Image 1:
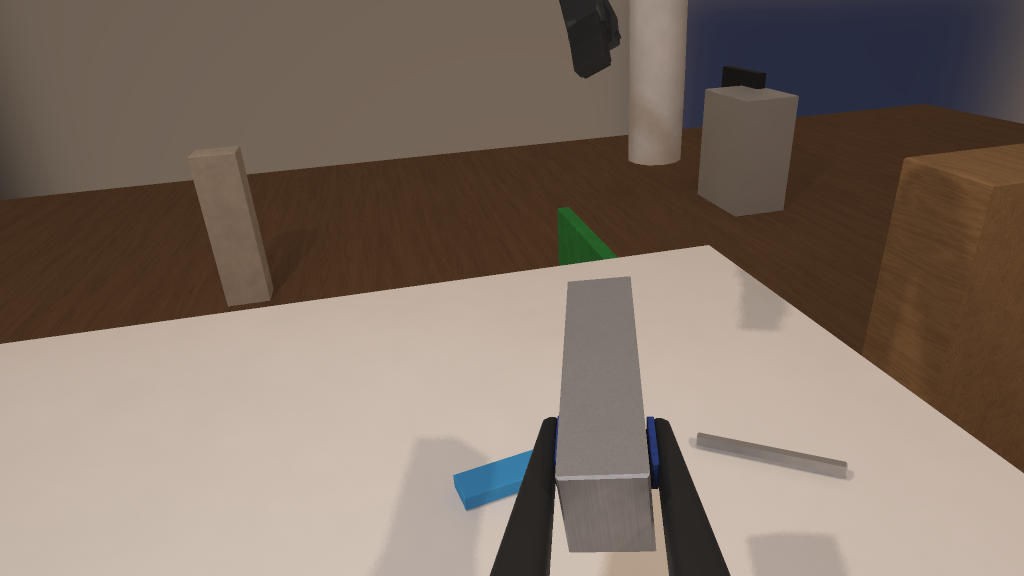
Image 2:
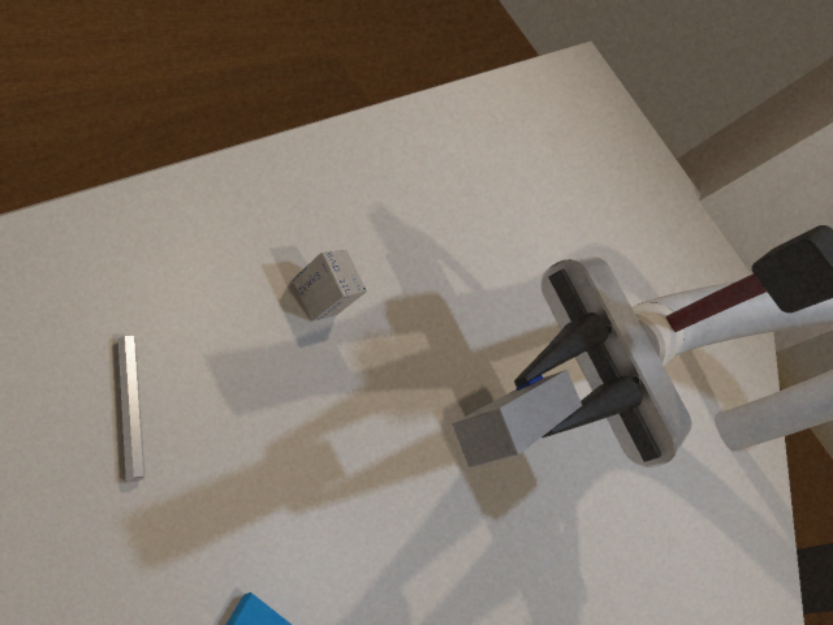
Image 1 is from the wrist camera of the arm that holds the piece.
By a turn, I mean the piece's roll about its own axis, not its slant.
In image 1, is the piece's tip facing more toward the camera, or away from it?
away

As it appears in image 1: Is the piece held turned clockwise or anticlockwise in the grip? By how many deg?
anticlockwise, 5°
